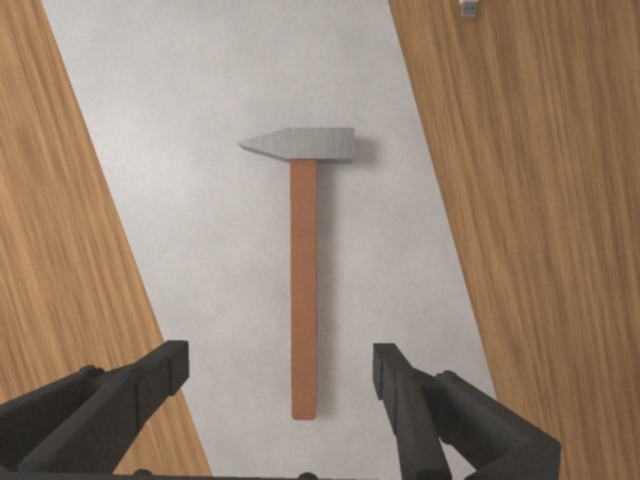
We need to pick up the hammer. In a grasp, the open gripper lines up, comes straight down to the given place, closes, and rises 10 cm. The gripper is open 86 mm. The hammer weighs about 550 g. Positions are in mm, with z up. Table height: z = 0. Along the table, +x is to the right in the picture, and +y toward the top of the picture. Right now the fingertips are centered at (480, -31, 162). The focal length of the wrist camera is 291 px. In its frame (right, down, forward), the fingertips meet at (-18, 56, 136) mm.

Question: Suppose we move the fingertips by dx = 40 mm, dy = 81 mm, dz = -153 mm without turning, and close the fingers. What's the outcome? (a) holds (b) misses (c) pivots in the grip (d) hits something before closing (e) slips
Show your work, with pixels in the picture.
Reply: Open fingertips: (299, 201) and (388, 202)
Their height above the table: 8 mm
Way in: a finger hits the hammer at (298, 191).
Answer: d

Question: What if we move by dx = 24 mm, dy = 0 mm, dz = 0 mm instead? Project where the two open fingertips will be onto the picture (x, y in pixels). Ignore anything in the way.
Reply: (241, 358) and (425, 361)

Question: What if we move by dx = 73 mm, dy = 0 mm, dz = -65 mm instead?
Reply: (338, 313) and (463, 314)

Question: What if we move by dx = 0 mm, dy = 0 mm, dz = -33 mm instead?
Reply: (215, 331) and (363, 333)

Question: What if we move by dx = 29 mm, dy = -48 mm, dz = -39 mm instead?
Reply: (268, 402) and (408, 405)
